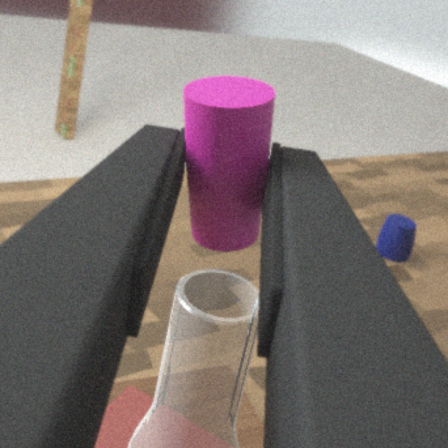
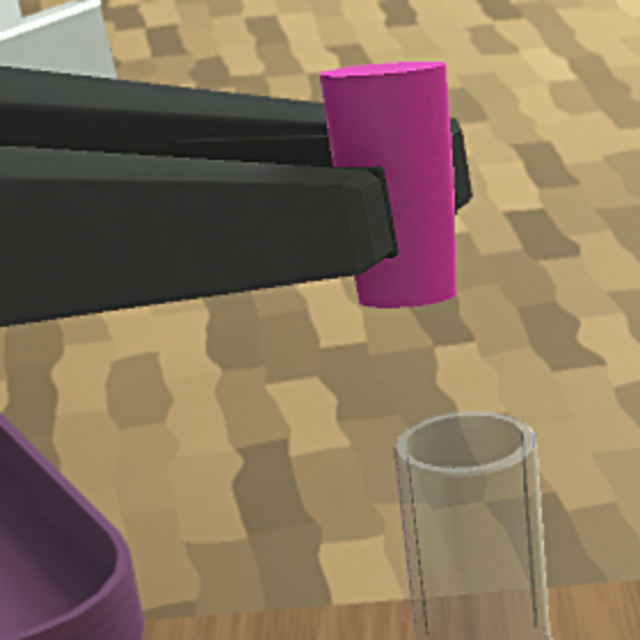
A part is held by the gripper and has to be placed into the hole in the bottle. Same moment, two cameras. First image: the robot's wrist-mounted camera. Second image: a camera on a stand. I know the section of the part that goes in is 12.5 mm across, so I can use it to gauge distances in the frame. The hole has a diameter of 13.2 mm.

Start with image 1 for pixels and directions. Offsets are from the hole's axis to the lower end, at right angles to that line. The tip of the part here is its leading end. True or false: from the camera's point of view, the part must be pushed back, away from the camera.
True
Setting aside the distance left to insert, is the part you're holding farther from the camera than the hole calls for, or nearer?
Nearer
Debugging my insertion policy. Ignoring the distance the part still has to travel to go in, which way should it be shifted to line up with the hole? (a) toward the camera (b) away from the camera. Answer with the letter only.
b
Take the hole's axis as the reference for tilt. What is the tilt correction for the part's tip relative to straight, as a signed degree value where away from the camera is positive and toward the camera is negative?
-6°
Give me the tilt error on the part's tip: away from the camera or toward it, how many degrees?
Away from the camera, 6°
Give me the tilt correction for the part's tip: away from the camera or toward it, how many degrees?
Toward the camera, 6°
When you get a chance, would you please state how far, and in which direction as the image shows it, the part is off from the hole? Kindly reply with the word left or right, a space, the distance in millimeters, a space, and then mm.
left 2 mm
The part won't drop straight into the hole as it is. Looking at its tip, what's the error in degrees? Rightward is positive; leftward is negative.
+9°
